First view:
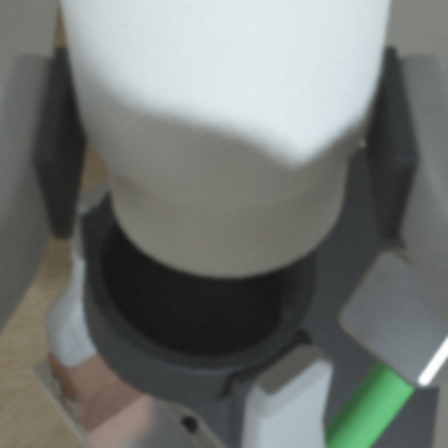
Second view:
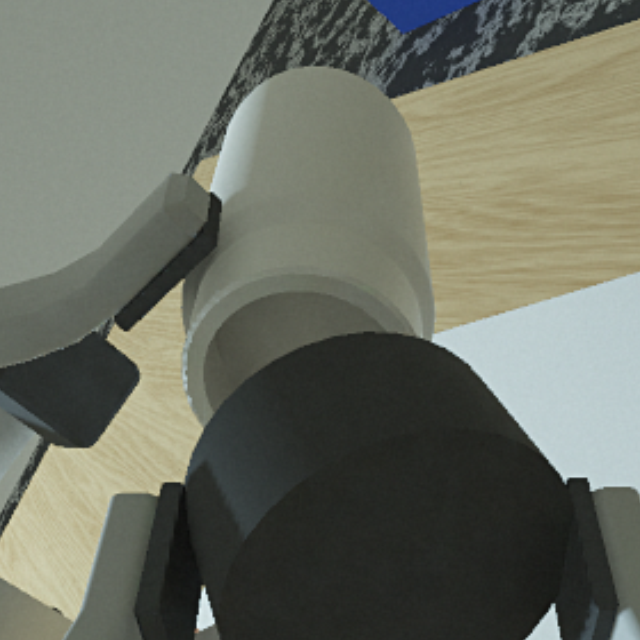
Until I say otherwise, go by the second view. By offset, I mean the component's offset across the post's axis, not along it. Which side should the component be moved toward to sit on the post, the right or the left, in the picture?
left
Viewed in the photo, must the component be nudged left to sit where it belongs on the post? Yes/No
Yes
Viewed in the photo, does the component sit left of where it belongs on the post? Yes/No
No
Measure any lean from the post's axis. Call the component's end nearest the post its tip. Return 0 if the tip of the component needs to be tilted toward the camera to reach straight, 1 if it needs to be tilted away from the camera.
0
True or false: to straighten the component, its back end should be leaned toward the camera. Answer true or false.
false
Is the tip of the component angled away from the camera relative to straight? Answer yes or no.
yes
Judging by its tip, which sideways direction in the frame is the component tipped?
Left
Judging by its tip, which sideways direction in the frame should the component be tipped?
Right
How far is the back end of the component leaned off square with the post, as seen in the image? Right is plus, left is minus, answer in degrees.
17.8°
